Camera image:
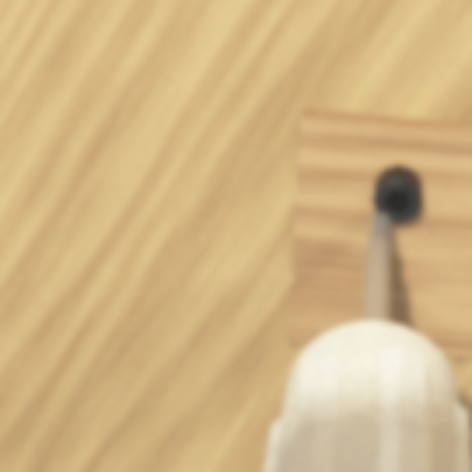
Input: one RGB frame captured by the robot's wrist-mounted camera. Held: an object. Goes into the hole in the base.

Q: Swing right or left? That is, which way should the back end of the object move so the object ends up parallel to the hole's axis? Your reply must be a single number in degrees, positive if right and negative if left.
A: -1

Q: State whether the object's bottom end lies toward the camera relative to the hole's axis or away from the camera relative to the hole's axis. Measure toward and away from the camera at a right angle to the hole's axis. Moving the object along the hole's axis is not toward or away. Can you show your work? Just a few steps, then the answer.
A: Leading end at (380, 221), hole at (397, 202)
Gap along the axis ≈ 0.3 mm
Pushed straight in, it lands at (380, 220)
Its miss has a component of 18.6 px away from the camera
Scale that way ≈ 6.42 px/mm
Offset = 18.6 / 6.42 = 2.9 mm
So: Away

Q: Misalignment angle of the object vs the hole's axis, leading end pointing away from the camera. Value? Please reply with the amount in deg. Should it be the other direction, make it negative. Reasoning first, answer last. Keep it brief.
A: If it were straight, the object would be seen about 28° from end-on
It's seen about 22° from end-on
Its back end leans 28 - 22 = 6° toward the camera, so its leading end points away from the camera
So: 6

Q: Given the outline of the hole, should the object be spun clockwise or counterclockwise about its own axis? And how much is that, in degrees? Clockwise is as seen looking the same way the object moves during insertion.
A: Hard to tell from this view: somewhere between 13° clockwise and 27° counterclockwise. I'd look again from closer, or from another side.

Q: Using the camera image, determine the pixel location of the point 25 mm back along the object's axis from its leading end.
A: (376, 297)

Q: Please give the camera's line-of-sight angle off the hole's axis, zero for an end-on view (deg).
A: 28

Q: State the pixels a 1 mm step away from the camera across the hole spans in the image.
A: 6.5

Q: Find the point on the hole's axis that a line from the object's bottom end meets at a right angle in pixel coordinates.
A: (397, 203)
